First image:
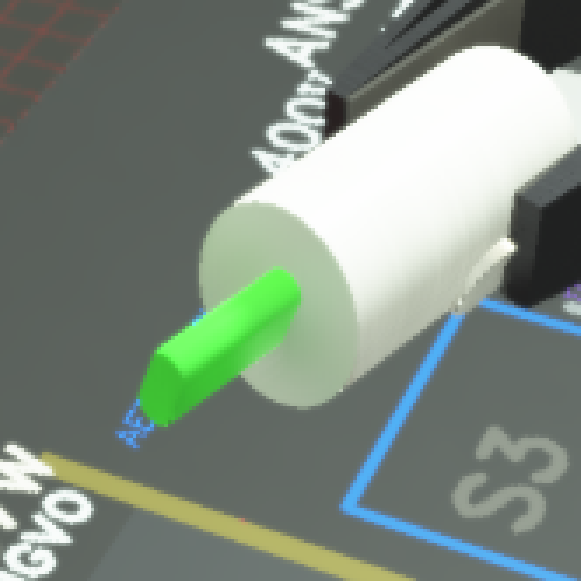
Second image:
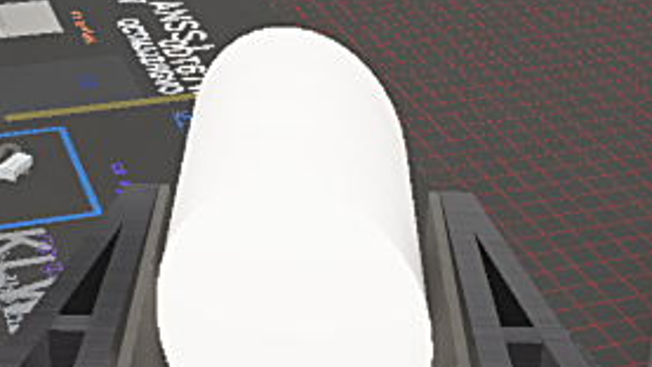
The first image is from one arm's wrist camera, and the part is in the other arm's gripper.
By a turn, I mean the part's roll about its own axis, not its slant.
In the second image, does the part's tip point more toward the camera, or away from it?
Away

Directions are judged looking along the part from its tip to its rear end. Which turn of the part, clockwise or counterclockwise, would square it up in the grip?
Counterclockwise

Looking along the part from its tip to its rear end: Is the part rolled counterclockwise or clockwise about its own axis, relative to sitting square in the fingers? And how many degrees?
19 degrees clockwise

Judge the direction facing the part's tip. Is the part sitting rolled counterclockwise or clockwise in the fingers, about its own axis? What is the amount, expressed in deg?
19 degrees clockwise

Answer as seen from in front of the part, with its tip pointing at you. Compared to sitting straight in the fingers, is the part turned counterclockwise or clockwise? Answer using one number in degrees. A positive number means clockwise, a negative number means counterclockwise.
19
